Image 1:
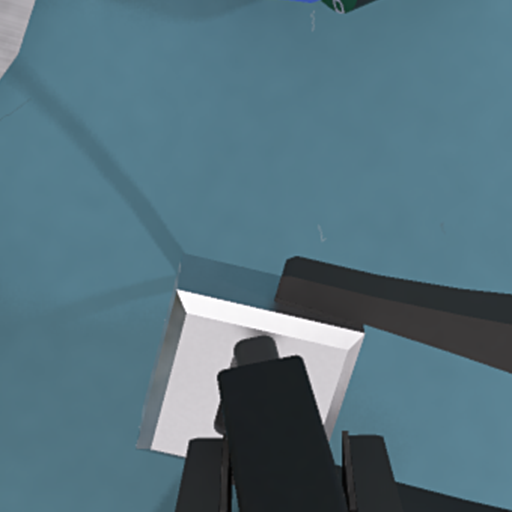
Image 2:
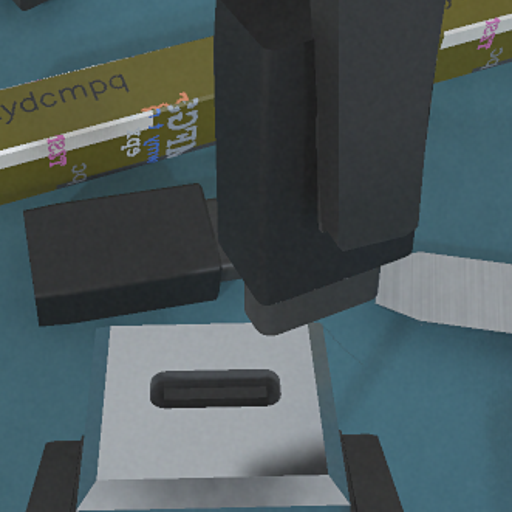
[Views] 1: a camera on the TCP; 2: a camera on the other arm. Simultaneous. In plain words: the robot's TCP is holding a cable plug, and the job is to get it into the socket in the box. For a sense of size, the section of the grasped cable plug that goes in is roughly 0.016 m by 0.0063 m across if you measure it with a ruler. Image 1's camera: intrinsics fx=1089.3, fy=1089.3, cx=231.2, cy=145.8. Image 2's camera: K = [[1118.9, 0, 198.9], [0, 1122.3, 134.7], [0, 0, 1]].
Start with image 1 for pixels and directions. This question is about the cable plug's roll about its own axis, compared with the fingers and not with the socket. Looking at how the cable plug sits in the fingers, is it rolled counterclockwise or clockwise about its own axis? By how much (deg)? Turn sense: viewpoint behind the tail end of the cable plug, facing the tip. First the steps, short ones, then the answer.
Across its tip, its midline runs from (239, 386) to (281, 377)
Square in the fingers, that would run from (239, 383) to (282, 379)
So it's rolled about 7° counterclockwise
Answer: counterclockwise, 7°
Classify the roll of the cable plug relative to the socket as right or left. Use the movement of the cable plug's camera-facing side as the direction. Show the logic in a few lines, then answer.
Across its tip, its midline runs from (239, 386) to (281, 377)
Matched to the socket, that would run from (240, 378) to (281, 384)
So it's rolled about 23° left
Answer: left
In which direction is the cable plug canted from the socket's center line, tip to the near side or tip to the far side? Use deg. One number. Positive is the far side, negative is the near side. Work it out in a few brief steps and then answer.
Tip at (260, 381)
20 mm back along its center line: (281, 470)
If it were straight, that would be at (261, 465)
The difference has a component of 5.1 px to the far side
At about 6.46 px/mm, that's 5.1 / 6.46 = 0.8 mm
Its tail end leans asin(0.8 / 20) = 2° that way, so its tip points to the near side
Answer: -2
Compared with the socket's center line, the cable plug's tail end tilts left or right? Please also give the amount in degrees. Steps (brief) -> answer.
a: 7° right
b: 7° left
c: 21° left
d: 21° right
Tip at (260, 381)
20 mm back along its center line: (281, 470)
If it were straight, that would be at (261, 465)
The difference has a component of 19.9 px right
At about 7.7 px/mm, that's 19.9 / 7.7 = 2.6 mm
Its tail end leans asin(2.6 / 20) = 7° that way, so its tip points left
Answer: a
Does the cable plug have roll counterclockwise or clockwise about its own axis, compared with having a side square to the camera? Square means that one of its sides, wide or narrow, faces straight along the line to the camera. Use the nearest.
clockwise
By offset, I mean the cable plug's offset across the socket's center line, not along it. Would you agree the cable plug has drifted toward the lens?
Yes
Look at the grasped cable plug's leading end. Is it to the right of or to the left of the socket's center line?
right
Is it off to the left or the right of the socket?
right
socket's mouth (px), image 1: (242, 396)
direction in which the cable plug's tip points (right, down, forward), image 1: [-0.11, -0.37, 0.92]
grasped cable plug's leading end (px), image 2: (311, 300)
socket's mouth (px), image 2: (215, 388)
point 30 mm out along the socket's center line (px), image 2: (211, 186)
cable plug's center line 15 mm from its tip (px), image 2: (316, 206)
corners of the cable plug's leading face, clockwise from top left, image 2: (238, 304), (356, 262), (384, 297), (262, 341)
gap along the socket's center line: 13.6 mm
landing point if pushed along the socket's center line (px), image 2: (308, 386)
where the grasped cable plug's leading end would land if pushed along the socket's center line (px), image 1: (260, 335)
